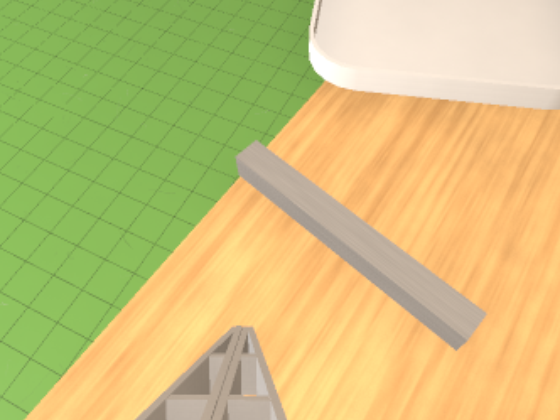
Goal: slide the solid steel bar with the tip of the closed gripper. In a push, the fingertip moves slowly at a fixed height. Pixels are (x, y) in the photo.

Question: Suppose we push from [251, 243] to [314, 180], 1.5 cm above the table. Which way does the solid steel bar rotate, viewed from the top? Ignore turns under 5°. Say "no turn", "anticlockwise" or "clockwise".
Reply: clockwise
